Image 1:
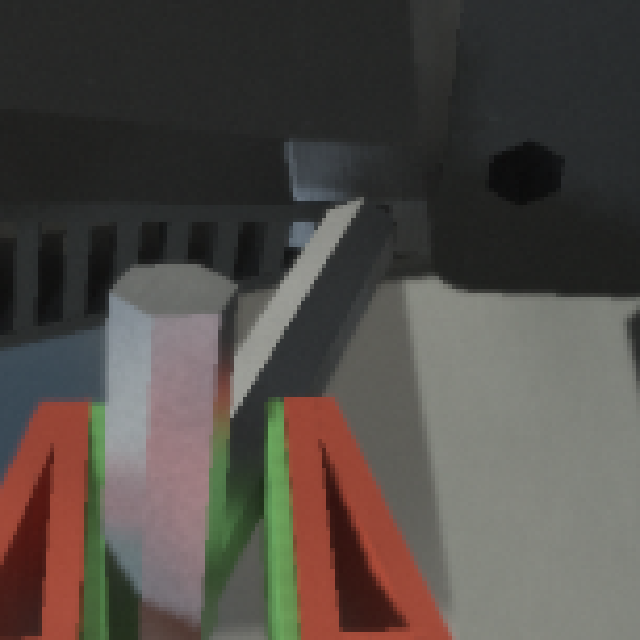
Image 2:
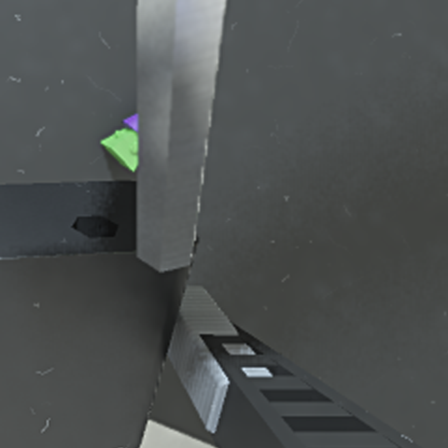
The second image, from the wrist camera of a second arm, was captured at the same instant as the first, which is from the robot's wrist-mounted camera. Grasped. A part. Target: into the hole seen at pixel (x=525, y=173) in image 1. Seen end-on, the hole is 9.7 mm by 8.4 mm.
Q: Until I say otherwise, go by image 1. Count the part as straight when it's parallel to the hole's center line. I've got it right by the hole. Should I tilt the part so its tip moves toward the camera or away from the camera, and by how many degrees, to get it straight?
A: Tip toward the camera, 18°
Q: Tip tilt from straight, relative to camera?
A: 18° away from the camera.
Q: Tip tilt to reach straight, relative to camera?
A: 18° toward the camera.
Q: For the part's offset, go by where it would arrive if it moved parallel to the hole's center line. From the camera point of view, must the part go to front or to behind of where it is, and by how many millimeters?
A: To front, 1.7 mm
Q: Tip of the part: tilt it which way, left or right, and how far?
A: 12° to the left
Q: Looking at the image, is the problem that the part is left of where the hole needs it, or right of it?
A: It's left of it.
